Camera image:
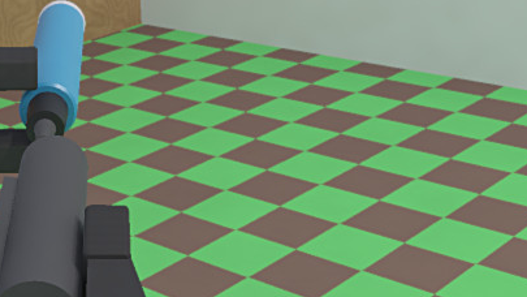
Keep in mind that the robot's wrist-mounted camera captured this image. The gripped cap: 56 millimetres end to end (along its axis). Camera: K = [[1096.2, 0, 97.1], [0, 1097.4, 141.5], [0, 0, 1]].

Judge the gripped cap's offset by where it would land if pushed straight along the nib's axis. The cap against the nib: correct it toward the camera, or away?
away
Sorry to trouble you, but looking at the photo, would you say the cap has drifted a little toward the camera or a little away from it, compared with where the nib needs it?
toward
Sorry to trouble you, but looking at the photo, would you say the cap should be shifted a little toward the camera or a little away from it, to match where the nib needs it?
away
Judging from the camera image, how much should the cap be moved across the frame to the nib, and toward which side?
3 mm toward the left
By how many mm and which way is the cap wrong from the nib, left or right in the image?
3 mm right
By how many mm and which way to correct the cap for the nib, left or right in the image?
3 mm left
